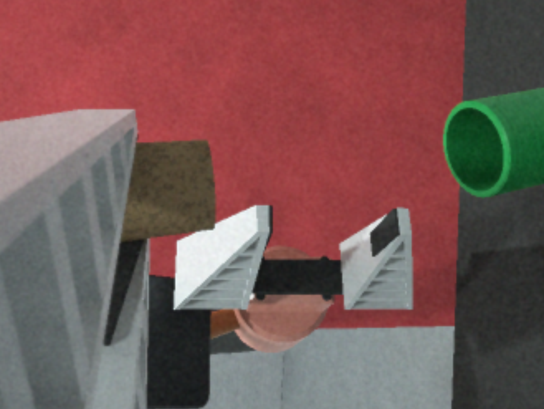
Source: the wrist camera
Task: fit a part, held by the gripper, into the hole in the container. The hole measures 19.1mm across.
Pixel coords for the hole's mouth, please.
x=473, y=149
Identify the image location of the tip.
x=209, y=184
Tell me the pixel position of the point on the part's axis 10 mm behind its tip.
x=157, y=189
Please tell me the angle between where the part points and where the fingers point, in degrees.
77
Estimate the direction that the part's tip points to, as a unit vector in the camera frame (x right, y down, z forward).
[0.98, -0.07, 0.21]
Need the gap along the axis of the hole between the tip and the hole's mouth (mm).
61
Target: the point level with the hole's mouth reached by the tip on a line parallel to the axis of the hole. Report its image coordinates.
x=463, y=135
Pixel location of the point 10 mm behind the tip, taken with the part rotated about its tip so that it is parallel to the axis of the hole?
x=158, y=194
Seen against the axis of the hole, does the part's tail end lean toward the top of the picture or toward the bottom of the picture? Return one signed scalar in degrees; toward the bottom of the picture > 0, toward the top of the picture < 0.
-6
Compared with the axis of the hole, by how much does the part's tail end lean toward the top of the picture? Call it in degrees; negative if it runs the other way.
+6
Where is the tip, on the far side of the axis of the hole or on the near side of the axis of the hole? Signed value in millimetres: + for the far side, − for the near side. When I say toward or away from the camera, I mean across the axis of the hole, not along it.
+2
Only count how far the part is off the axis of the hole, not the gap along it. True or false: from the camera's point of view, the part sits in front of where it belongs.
False
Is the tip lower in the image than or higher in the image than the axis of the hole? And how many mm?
4 mm higher
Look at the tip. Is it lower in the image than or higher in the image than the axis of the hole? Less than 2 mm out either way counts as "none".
Higher
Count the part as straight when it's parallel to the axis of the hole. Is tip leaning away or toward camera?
toward
